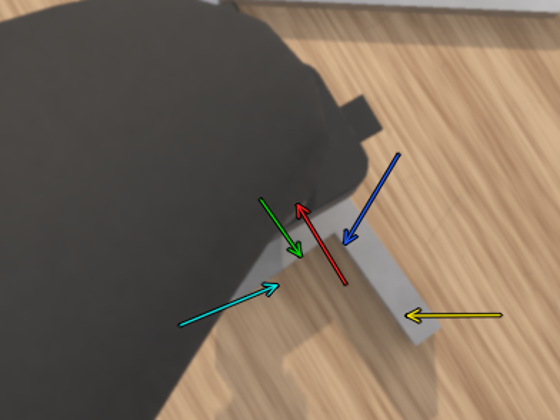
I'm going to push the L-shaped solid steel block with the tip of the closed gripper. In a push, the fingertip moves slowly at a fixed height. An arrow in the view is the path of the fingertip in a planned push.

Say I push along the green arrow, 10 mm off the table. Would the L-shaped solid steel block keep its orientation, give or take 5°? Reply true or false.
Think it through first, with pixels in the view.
The push goes from [260, 199] to [300, 255].
In the view, it goes mostly down.
The center of mass is at [332, 261].
The push's line passes left of the center of mass.
Pushing down, left of the center of mass, turns it counterclockwise.
Answer: false
